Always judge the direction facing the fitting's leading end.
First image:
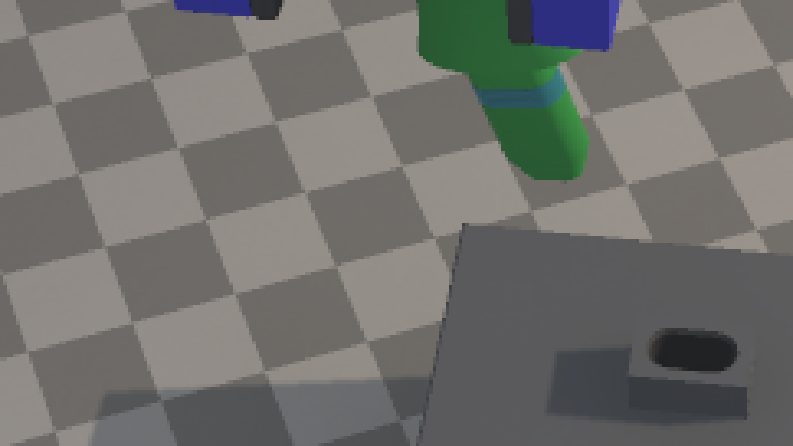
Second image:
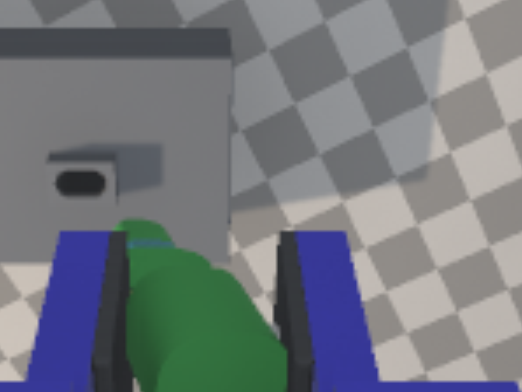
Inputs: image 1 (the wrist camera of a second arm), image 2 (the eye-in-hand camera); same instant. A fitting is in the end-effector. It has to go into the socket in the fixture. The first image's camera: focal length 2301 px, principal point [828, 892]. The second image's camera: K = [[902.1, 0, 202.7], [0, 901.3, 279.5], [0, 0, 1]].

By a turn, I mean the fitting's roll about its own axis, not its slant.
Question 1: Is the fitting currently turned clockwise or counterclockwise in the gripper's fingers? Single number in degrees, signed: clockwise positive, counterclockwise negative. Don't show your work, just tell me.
-10
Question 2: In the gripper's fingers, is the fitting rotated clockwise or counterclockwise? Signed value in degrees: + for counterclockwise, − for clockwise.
10
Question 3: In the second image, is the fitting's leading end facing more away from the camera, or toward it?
away
